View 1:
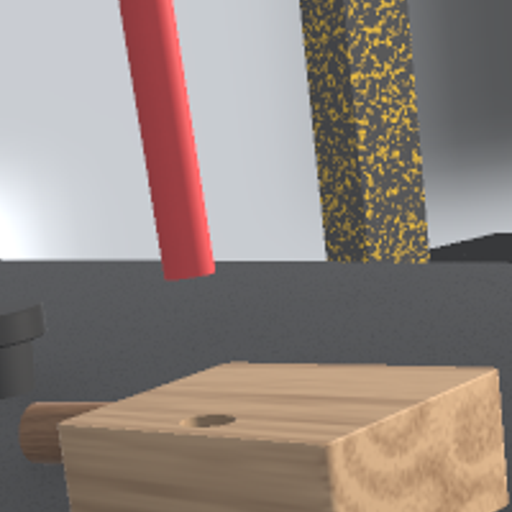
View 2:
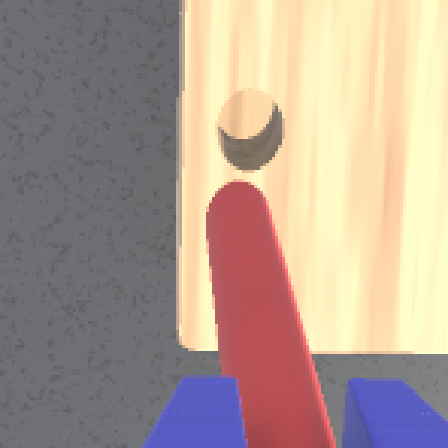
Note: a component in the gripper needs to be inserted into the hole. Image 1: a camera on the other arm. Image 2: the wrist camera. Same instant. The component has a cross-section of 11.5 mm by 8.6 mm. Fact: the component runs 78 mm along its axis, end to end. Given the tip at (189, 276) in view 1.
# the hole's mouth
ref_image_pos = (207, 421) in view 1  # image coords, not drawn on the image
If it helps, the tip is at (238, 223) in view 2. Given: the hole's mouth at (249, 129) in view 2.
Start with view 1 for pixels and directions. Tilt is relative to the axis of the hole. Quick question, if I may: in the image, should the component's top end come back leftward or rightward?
It should come back 2° rightward.
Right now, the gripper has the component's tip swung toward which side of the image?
Right
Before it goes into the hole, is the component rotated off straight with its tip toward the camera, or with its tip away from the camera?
It's rotated with its tip toward the camera.
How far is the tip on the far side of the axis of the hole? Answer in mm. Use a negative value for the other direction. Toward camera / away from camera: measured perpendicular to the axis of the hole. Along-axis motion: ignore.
-4.7
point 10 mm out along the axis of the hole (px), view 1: (201, 375)
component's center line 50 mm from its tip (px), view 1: (149, 27)
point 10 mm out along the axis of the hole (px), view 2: (254, 149)
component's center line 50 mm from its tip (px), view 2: (270, 389)
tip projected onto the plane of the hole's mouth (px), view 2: (226, 150)
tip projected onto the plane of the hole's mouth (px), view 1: (209, 425)
